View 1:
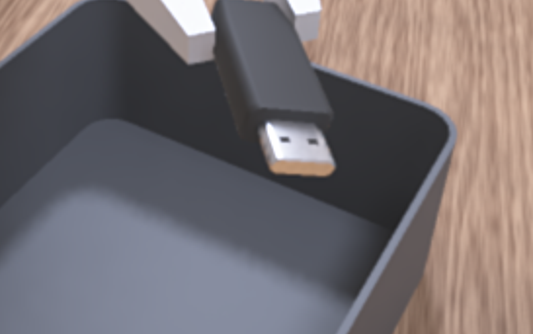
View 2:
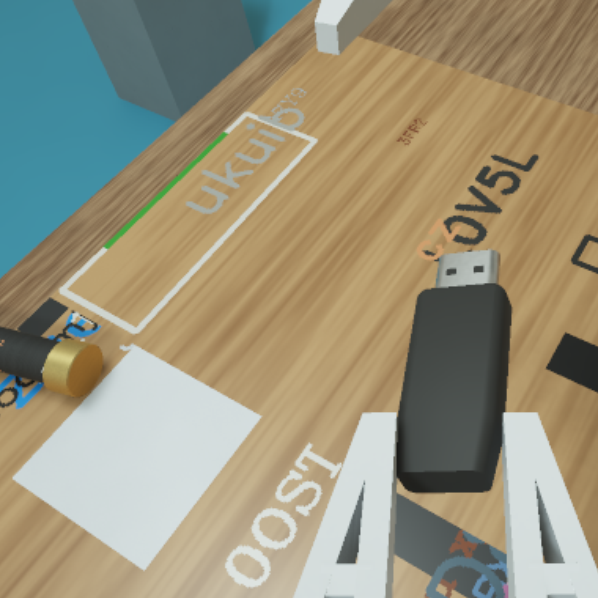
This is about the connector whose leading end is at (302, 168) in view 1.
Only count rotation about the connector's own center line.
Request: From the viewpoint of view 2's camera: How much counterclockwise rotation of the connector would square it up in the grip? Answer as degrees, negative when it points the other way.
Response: -15.8
